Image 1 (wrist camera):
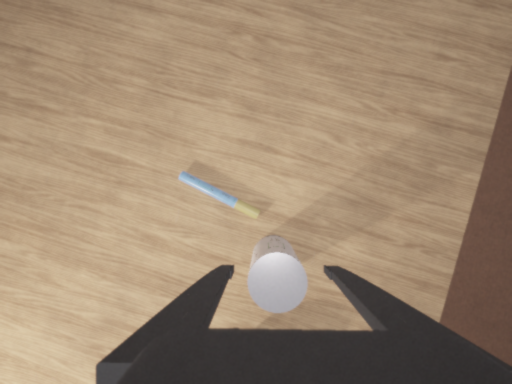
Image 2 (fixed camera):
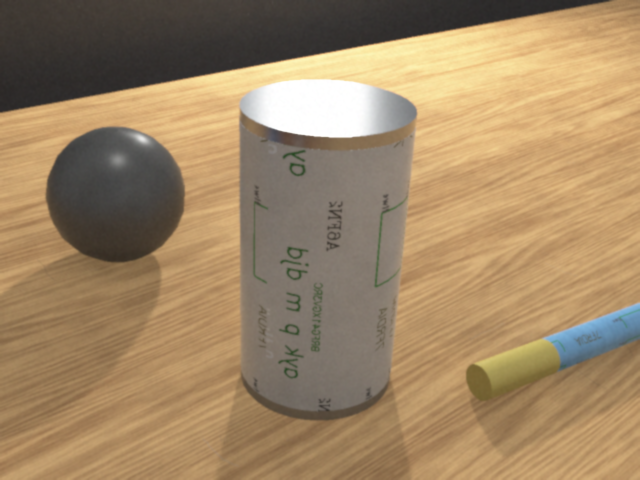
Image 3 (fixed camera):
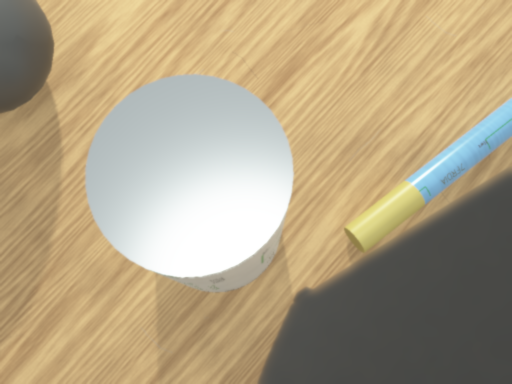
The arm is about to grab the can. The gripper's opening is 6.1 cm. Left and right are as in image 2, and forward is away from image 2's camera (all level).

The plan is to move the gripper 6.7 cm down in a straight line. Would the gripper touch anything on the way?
No
